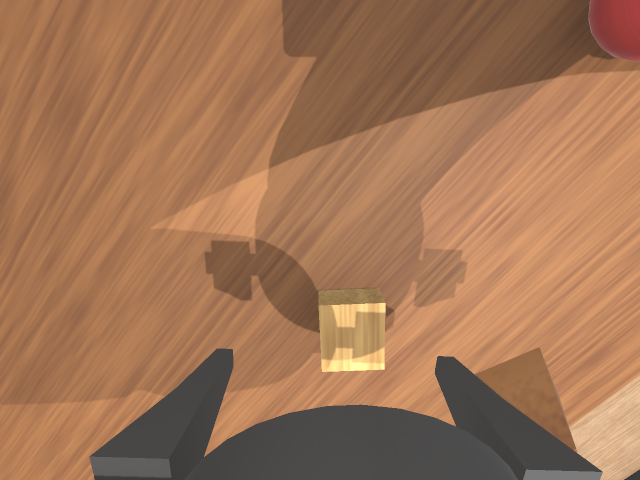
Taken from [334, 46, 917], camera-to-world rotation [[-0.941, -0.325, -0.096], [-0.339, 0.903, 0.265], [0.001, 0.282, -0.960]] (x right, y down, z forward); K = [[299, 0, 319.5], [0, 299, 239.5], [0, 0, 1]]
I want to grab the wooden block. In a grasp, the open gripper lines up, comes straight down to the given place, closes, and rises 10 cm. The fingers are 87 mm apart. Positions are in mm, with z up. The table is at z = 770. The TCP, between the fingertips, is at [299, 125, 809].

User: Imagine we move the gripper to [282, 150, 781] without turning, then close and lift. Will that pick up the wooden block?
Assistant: No
